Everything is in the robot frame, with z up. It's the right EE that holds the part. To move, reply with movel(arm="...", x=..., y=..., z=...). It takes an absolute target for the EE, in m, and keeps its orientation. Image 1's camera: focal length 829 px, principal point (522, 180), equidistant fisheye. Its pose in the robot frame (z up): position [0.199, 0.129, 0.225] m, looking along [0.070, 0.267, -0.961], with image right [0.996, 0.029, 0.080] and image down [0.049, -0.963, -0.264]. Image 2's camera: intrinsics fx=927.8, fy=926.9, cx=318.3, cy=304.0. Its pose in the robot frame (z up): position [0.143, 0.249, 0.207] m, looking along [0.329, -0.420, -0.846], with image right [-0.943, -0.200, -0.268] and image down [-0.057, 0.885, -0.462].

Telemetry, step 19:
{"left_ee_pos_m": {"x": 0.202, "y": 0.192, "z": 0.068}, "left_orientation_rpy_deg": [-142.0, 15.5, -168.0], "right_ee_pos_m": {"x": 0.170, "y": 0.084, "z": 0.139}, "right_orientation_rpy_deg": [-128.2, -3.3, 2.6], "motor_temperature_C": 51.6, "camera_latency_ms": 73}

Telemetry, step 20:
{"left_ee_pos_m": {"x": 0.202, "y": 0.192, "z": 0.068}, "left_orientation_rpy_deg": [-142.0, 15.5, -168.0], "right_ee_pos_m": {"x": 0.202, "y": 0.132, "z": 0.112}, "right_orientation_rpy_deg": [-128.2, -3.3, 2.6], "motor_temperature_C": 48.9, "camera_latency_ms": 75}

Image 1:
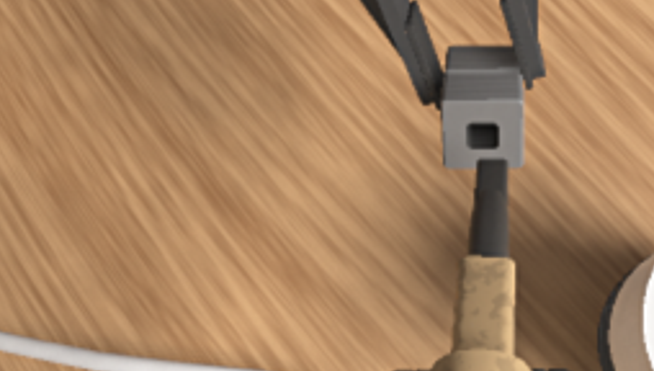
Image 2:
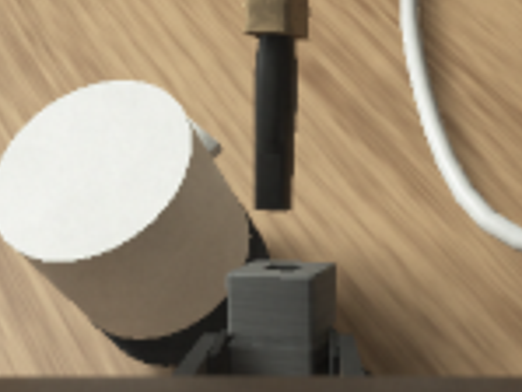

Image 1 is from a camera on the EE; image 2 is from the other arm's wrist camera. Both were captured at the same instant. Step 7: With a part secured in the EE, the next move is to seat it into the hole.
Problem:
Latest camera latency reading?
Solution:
75 ms
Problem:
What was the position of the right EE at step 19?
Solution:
{"x": 0.170, "y": 0.084, "z": 0.139}
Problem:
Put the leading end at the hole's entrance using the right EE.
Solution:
movel(arm="right", x=0.200, y=0.140, z=0.107)
